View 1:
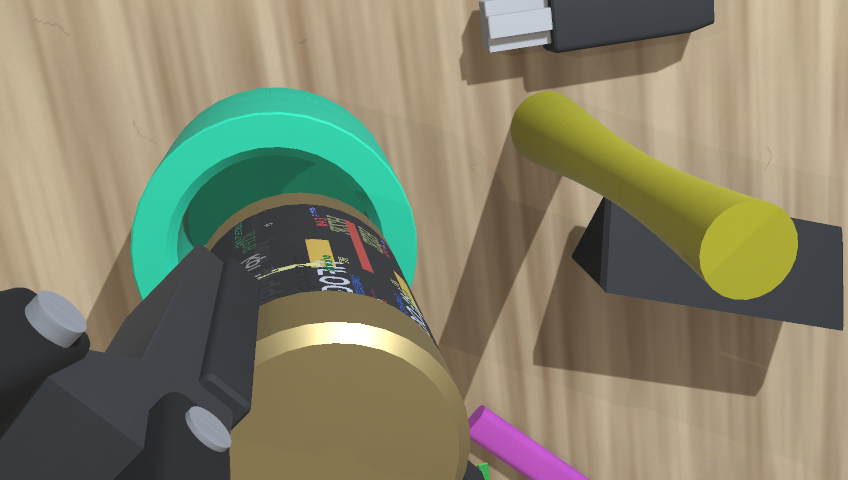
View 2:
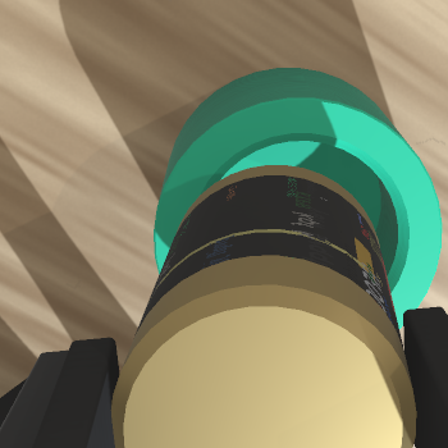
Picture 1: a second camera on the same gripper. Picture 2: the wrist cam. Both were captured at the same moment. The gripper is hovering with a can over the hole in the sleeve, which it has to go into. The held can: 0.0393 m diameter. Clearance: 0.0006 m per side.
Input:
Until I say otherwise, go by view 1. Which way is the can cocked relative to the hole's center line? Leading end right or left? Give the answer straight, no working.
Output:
left
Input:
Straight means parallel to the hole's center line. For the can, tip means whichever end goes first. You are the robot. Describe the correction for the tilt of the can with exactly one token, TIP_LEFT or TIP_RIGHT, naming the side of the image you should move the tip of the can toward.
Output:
TIP_RIGHT
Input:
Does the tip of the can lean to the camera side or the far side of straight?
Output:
It leans to the camera side, by 3°.
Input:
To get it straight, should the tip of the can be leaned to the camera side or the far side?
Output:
Lean it 3° to the far side.
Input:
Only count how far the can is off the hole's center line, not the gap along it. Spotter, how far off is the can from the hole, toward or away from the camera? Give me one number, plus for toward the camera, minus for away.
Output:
-3 mm
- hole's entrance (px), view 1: (277, 253)
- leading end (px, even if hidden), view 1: (297, 286)
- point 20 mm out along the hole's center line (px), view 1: (276, 285)
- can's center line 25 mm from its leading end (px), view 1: (307, 340)
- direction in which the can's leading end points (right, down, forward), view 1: [-0.19, -0.32, 0.93]
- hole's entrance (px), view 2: (301, 241)
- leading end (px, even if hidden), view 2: (277, 262)
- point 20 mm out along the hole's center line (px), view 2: (308, 275)
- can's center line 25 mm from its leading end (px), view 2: (273, 314)
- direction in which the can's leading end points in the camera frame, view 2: [-0.07, -0.29, 0.96]
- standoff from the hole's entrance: 11 mm
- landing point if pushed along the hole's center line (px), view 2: (275, 244)
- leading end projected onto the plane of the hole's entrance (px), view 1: (296, 269)
